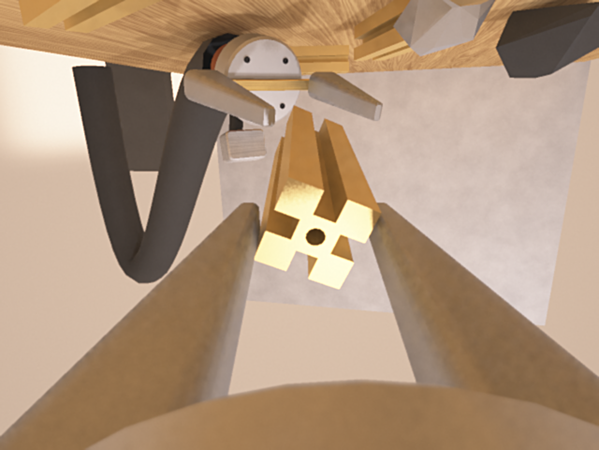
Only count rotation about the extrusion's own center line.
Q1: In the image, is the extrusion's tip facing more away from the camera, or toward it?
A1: Away

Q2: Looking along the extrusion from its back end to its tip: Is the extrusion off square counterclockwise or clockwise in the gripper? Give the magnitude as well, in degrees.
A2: Clockwise, 22.3 deg
